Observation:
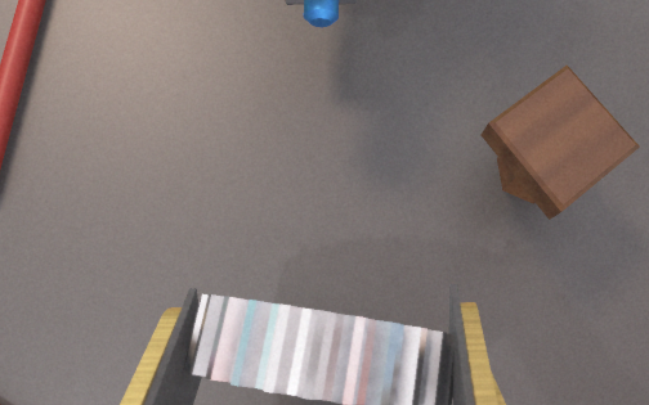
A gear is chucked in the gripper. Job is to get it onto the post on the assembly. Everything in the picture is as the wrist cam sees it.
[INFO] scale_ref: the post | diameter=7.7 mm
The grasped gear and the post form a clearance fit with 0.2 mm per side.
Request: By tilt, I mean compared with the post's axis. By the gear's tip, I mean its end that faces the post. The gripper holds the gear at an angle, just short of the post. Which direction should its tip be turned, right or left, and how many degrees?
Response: Left, 9 degrees
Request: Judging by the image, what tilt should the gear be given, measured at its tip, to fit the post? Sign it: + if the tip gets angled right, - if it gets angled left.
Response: -9°
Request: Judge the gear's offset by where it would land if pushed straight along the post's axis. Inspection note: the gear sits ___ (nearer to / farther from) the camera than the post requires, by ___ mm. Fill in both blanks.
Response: Farther from, 2 mm
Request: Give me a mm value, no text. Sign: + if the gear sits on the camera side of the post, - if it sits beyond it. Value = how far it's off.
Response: -2
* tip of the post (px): (320, 22)
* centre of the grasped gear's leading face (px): (330, 315)
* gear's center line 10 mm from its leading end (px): (320, 374)
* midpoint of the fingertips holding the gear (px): (325, 324)
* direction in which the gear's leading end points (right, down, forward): [0.15, -0.90, 0.40]
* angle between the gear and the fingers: 48°
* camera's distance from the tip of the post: 15.5 cm
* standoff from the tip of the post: 60 mm
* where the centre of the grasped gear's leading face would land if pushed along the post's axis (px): (336, 26)
